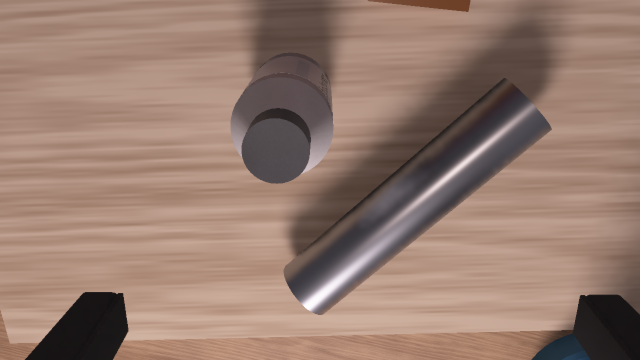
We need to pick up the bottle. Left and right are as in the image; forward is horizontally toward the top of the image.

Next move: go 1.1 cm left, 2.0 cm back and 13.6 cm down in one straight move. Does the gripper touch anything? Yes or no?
No
